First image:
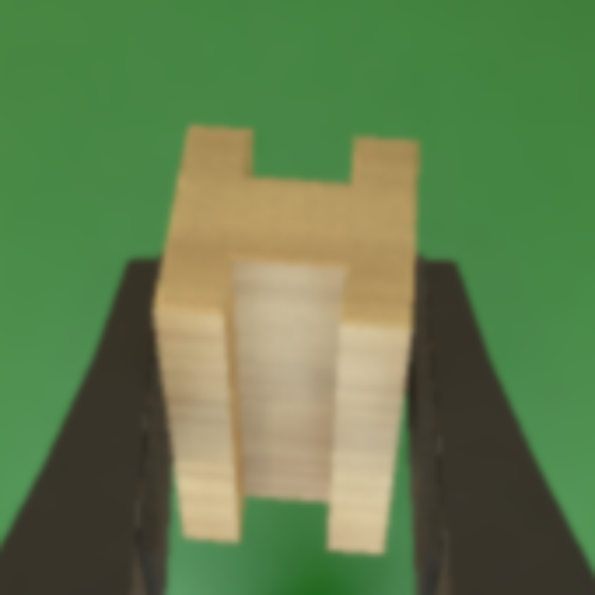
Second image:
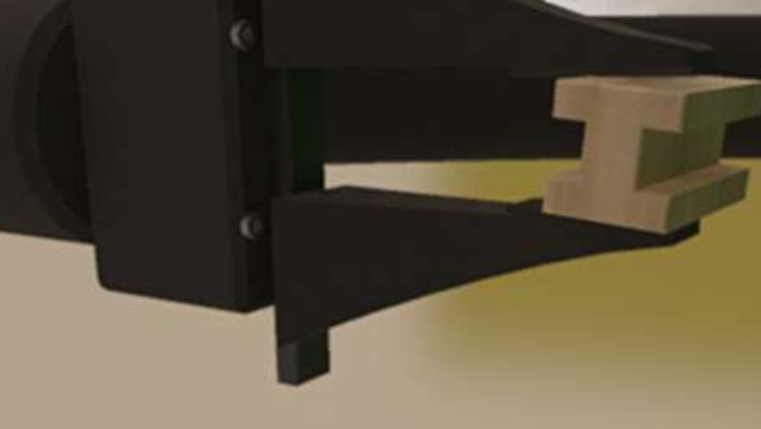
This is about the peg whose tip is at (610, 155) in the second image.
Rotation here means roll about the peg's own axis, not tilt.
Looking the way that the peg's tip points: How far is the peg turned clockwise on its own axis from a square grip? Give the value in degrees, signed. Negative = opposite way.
-5

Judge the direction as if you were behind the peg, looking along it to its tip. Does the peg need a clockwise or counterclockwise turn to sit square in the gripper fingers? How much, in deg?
clockwise, 5°

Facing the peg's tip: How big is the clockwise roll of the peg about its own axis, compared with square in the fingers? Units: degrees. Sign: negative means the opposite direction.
+5
